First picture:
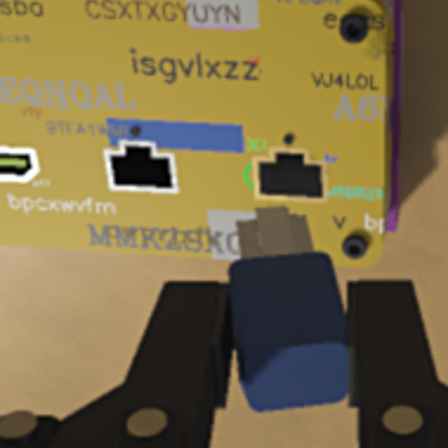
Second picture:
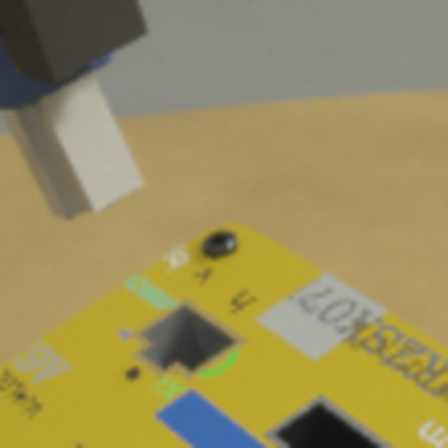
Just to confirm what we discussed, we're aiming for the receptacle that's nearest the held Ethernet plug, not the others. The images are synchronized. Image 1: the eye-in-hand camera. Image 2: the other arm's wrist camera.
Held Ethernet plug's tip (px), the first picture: (271, 233)
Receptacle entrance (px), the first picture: (290, 179)
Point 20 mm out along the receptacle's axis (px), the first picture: (270, 236)
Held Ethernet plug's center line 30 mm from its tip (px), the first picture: (292, 349)
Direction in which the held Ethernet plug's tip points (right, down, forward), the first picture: [-0.17, -0.55, 0.82]
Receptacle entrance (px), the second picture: (188, 337)
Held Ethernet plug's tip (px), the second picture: (101, 195)
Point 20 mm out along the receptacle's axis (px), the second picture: (142, 214)
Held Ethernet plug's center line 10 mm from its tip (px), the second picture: (65, 121)
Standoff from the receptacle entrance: 24.5 mm
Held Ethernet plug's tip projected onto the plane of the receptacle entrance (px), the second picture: (161, 348)
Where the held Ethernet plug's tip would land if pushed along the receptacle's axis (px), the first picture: (296, 164)
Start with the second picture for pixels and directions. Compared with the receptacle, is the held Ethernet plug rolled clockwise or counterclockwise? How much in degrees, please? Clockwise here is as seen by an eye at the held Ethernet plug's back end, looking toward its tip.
0°
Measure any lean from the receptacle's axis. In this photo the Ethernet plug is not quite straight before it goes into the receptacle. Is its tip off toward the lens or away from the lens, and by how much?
Toward the lens, 16°
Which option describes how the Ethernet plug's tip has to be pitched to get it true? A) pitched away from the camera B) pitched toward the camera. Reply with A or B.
A
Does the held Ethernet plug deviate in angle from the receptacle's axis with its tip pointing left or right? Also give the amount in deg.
Right, 5°
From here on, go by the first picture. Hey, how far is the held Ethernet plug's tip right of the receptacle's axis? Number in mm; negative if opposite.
0.1
